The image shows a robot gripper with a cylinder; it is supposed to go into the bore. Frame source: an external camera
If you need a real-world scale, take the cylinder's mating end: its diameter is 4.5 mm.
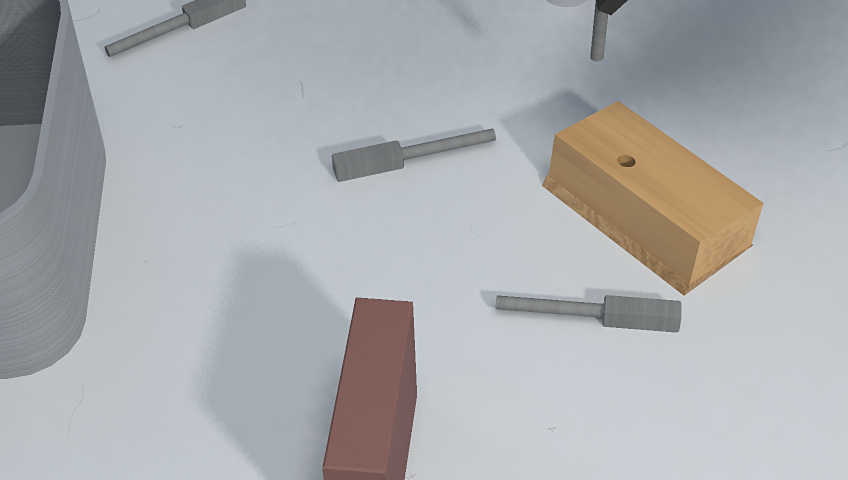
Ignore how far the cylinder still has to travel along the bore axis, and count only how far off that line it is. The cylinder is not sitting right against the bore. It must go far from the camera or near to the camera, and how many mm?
Near to the camera, by 20 mm.

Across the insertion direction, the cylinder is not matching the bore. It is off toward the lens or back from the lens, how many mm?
Back from the lens, 20 mm.

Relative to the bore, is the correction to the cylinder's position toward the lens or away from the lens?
Toward the lens

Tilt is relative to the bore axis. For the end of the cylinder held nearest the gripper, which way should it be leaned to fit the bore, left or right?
right

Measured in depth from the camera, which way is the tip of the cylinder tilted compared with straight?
Away from the camera

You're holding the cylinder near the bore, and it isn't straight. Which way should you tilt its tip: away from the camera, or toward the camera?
toward

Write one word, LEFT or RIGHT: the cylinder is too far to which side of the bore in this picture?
LEFT
